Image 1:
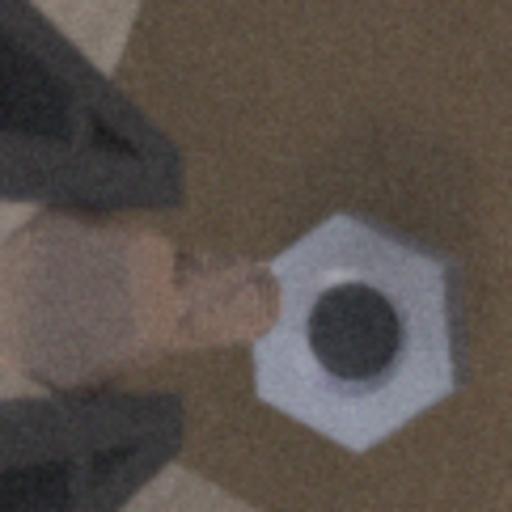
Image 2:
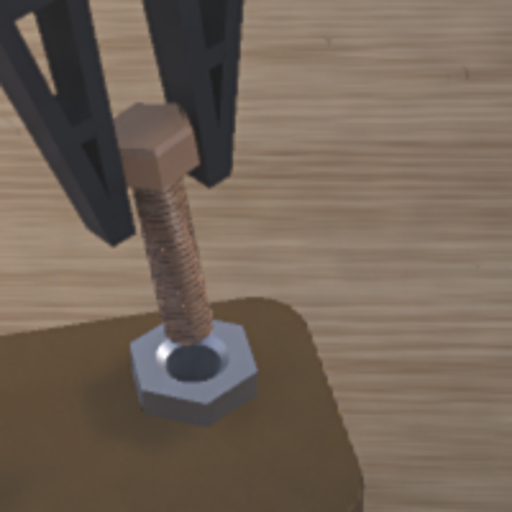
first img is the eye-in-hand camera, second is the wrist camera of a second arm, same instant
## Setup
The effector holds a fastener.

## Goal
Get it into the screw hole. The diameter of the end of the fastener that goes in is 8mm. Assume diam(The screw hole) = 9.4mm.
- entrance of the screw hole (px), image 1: [347, 333]
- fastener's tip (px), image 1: [242, 300]
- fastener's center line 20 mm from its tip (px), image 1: [161, 300]
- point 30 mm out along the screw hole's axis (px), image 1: [209, 373]
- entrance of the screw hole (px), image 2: [192, 357]
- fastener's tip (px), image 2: [189, 329]
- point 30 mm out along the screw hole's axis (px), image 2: [187, 216]
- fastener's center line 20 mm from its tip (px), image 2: [167, 231]
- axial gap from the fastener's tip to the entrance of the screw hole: 12 mm
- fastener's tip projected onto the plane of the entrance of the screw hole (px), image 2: [191, 384]
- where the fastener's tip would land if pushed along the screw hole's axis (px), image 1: [296, 288]
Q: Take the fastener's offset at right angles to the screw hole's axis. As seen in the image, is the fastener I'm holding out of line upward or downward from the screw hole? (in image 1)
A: upward
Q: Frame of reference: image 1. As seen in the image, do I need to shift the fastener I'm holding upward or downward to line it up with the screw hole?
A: downward
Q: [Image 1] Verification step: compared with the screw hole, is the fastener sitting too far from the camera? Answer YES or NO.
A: YES
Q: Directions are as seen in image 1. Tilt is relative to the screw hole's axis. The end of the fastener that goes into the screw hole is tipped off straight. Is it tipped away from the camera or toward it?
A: away
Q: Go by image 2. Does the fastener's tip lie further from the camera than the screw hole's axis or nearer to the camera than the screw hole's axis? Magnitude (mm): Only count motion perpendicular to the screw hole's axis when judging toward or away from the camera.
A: 6 mm nearer
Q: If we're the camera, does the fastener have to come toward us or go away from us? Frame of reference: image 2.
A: away from us
